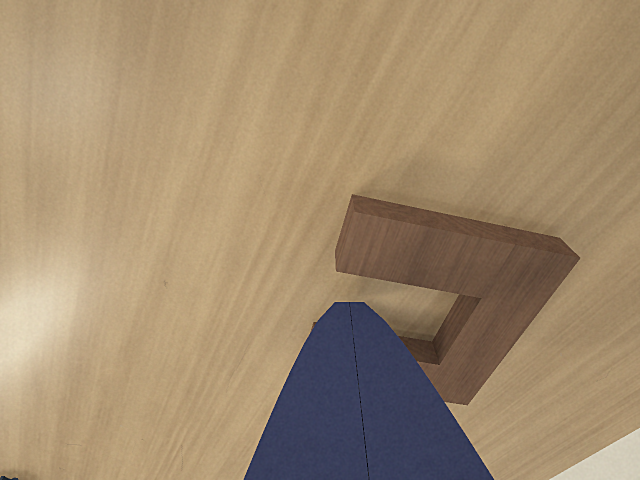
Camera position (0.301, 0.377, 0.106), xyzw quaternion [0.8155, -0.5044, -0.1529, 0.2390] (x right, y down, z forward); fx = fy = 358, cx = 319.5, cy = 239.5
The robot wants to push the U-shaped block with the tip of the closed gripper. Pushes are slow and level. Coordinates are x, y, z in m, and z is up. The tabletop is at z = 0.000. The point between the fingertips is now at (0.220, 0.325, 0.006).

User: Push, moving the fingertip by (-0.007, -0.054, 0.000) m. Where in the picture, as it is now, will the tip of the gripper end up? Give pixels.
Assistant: (452, 362)

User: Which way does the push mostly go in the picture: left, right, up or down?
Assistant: right

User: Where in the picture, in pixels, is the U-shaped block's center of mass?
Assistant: (431, 318)

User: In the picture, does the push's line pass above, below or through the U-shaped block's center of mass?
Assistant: Below it

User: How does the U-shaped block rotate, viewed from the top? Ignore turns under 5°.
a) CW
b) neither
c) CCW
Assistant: c

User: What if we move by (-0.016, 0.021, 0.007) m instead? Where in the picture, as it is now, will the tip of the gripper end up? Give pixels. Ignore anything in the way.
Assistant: (279, 331)

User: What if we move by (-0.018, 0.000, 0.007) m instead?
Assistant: (327, 351)

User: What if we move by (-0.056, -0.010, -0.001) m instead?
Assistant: (308, 394)

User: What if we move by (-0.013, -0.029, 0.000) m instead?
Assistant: (394, 353)
